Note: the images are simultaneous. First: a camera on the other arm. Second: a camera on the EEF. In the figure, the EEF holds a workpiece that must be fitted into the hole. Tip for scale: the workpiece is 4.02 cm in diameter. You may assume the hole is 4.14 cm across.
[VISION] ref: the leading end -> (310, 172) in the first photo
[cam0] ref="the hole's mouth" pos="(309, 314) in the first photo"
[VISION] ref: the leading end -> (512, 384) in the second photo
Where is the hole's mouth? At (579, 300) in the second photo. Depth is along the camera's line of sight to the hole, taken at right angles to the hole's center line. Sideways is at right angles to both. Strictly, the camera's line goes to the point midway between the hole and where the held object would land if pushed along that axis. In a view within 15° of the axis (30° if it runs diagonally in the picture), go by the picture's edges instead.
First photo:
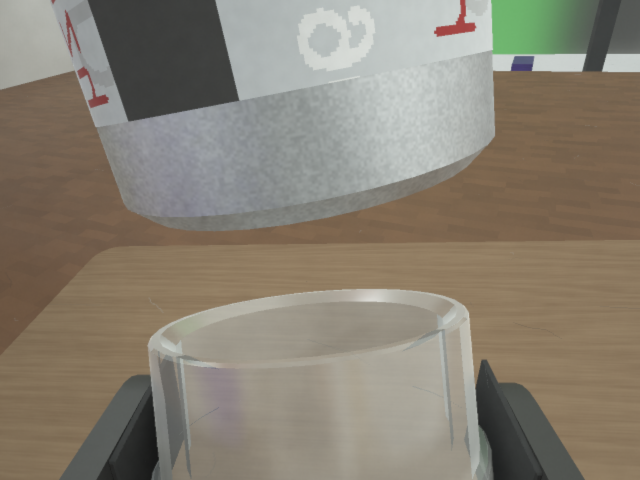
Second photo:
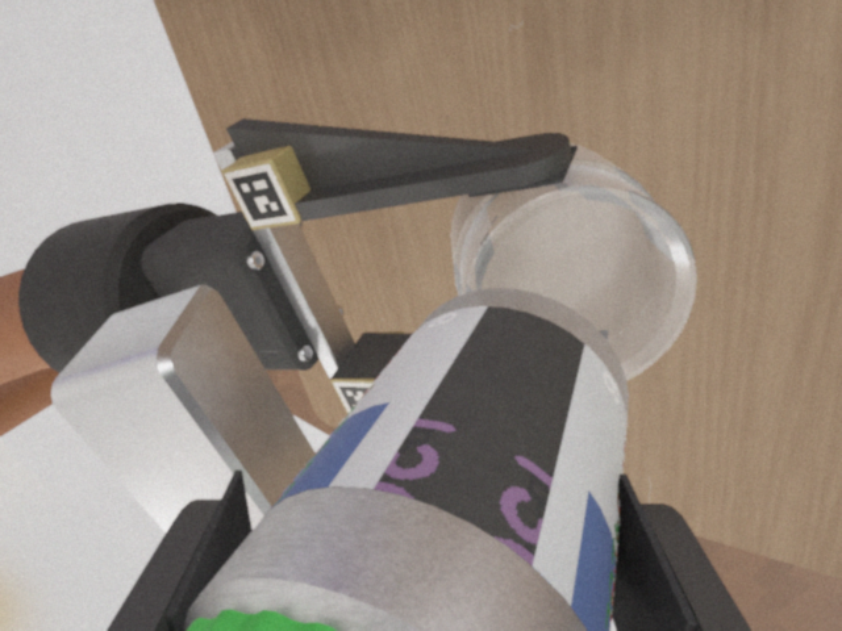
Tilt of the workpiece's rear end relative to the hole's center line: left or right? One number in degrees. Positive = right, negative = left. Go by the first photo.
-6
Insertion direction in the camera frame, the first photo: [0.09, 1.00, 0.02]

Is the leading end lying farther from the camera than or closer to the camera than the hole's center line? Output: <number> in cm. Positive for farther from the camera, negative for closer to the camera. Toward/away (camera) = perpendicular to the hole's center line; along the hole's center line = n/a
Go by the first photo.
-1.8

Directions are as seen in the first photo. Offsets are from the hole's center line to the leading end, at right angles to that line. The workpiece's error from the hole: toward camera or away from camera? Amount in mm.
Toward camera, 18 mm.
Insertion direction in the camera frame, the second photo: [0.02, -0.44, 0.90]
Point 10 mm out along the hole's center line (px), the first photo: (303, 252)
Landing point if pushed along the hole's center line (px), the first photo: (325, 343)
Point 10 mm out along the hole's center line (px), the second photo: (592, 321)
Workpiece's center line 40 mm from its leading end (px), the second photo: (441, 556)

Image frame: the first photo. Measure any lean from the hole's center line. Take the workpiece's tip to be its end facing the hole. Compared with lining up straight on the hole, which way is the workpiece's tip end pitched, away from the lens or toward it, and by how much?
Away from the lens, 19°

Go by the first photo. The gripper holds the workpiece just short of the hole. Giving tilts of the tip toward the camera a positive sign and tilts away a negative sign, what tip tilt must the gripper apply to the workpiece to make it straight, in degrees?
+19°
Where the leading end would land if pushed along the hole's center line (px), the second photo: (500, 333)
